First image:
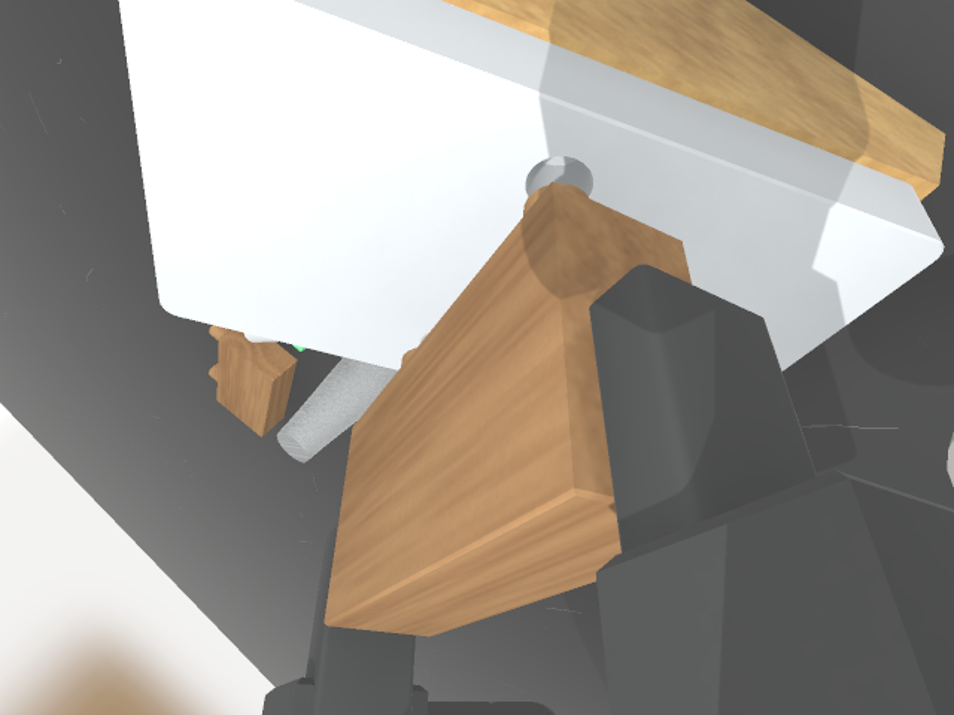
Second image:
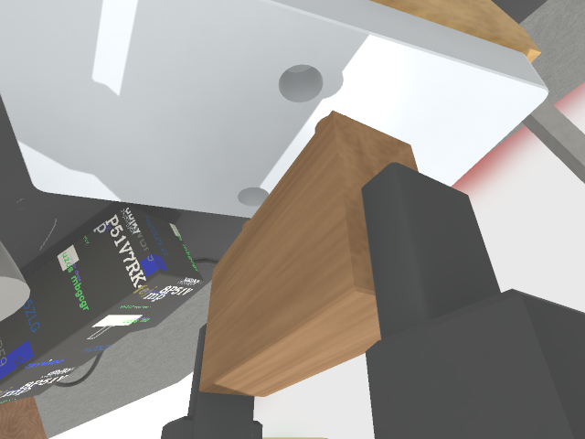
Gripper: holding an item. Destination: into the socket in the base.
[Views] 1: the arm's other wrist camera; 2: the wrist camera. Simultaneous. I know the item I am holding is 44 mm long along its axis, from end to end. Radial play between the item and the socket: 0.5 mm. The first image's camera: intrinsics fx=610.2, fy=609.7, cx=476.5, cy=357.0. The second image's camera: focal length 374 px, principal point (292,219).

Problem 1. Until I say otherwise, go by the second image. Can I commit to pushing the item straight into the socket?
Not yet. Tilt the item's tail end 3° to the right and 3° away from the viewer, pivoting on its leading end. Twist it 9° anticlockwise, as seen from its tail end. Move the item 3.7 mm to the left and 4.5 mm toward the viewer. Then slide it straight in.
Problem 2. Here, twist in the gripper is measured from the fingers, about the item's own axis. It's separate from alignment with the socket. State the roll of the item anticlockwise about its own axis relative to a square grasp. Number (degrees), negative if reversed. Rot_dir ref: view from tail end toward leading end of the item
+2
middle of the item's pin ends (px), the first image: (480,294)
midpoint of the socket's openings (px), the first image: (506,278)
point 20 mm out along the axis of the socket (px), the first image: (500,375)
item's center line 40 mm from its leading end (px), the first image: (475,554)
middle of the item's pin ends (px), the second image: (290,184)
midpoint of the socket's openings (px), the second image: (273,150)
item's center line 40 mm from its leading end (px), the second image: (293,340)
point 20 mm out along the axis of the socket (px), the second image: (276,214)
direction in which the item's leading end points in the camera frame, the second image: [-0.02, -0.81, 0.58]
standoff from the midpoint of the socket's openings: 8.0 mm
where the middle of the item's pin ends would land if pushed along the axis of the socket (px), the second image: (288,161)
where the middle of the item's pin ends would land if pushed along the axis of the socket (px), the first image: (484,258)
